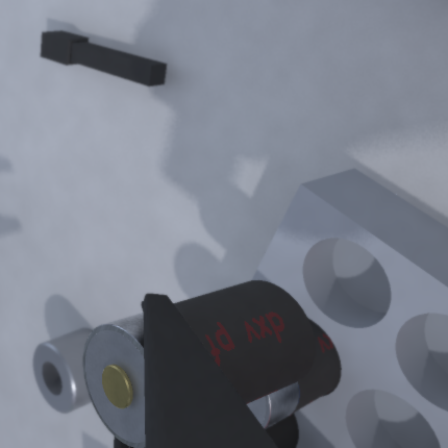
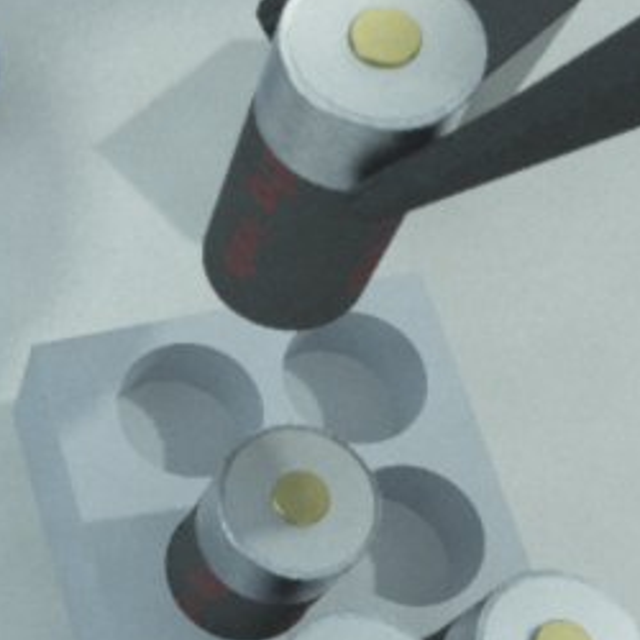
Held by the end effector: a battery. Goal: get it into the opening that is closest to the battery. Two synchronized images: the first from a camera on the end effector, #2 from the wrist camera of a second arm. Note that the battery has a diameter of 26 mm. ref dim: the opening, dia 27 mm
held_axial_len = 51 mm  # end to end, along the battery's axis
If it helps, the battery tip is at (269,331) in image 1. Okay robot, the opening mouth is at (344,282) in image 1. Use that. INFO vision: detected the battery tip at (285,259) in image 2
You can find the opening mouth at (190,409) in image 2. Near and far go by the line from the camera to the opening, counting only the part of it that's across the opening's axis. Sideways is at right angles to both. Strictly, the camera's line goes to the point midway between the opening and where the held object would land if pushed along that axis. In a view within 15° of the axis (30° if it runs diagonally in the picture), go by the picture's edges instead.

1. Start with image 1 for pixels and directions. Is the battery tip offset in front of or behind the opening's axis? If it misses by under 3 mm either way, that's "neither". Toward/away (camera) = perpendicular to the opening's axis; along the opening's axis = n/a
In front
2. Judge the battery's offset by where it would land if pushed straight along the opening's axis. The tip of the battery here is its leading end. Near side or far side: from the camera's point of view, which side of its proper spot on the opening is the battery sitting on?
Near side
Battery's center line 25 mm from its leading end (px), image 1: (200,356)
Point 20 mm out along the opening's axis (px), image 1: (303,300)
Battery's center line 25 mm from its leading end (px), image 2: (328,162)
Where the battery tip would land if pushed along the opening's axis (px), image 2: (212,384)
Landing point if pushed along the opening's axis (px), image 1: (366,285)
